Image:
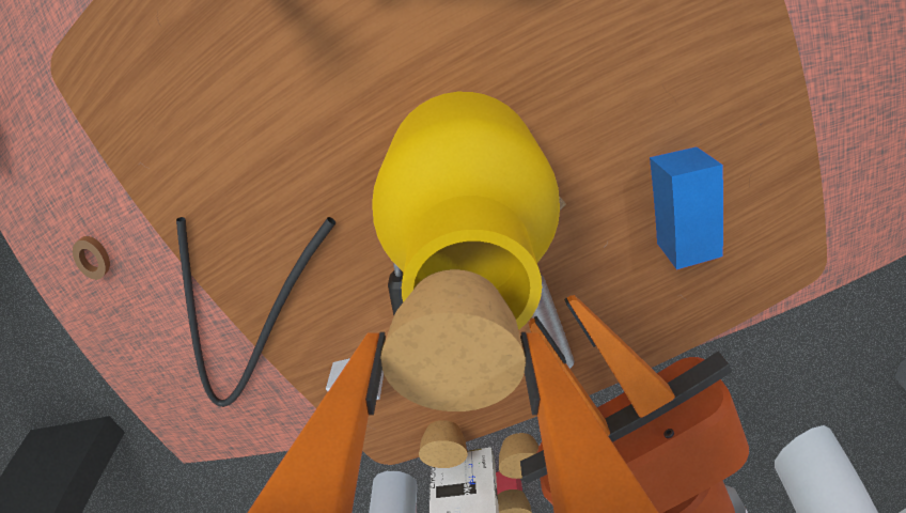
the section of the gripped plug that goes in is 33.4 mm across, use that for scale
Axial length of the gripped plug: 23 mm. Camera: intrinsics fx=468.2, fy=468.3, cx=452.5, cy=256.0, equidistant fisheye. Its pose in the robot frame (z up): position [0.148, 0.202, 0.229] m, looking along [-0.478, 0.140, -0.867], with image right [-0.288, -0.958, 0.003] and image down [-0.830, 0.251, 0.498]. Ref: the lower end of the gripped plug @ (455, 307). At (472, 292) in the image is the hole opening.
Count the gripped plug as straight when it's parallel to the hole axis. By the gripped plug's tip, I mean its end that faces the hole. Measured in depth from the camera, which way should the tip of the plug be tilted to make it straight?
Away from the camera

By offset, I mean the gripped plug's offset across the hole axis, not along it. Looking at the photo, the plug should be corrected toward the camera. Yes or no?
Yes

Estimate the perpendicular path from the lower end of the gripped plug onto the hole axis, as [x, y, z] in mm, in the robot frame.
[-0.5, -4.8, 0.0]

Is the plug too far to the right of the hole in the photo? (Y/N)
N

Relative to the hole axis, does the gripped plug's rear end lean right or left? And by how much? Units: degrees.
2° left

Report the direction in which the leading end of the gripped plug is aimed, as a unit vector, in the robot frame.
[0.05, -0.06, -1.00]

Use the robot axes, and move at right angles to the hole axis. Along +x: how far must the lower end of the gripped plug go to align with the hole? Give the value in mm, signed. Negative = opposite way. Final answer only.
-0.5

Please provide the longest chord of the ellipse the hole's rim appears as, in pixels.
116

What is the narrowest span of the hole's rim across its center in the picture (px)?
96

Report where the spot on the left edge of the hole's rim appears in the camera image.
(413, 294)

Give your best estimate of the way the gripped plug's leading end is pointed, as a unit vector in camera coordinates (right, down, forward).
[0.04, -0.55, 0.83]

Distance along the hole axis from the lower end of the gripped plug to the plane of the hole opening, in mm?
6.3 mm

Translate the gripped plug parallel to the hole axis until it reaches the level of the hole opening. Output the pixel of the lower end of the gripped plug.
(455, 295)
